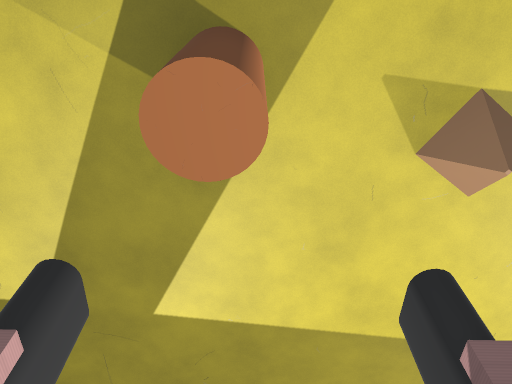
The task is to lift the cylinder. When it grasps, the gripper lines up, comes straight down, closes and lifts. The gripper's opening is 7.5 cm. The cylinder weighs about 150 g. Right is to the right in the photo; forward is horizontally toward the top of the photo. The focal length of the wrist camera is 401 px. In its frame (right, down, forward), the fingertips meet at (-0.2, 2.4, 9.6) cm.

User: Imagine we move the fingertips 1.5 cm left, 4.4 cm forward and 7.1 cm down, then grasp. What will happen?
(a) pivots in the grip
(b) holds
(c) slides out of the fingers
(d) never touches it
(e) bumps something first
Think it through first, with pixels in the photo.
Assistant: Open fingertips: (94, 49) and (313, 56)
Their height above the table: 9.4 cm
Way in: clear.
The fingers overlap it by 0.2 cm from their tips.
They meet a corner or a slope.
That's too steep for friction to hold.
Answer: c

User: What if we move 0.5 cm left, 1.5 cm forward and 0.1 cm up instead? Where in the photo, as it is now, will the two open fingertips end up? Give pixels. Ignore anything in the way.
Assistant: (51, 242) and (392, 251)

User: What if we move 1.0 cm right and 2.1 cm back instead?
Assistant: (141, 352) and (423, 358)

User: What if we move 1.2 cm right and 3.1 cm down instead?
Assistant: (165, 219) and (408, 226)

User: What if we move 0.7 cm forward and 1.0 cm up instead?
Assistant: (65, 298) and (424, 307)

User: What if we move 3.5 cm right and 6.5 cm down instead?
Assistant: (243, 172) and (437, 177)

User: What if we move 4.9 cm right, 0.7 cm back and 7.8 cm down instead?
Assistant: (277, 173) and (456, 179)
